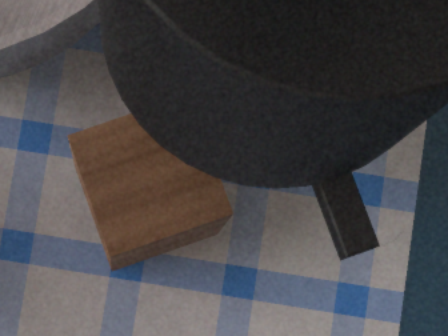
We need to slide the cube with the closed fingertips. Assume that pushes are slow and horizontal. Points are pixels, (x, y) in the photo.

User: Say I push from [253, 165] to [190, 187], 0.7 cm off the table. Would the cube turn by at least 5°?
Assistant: No
